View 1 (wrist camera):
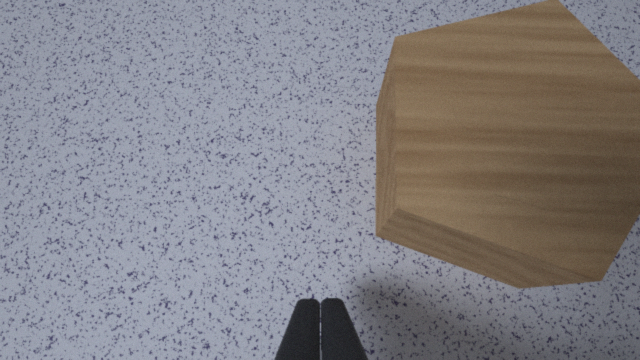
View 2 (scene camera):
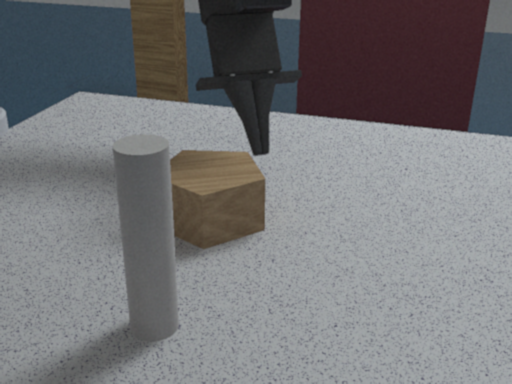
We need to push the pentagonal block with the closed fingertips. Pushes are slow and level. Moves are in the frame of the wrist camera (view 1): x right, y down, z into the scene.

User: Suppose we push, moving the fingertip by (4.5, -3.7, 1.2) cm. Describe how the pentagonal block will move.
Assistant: It slides along with almost no turn.

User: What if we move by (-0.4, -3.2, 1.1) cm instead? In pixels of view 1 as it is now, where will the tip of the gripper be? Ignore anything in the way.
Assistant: (307, 194)

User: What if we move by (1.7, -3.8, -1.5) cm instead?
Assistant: (390, 173)
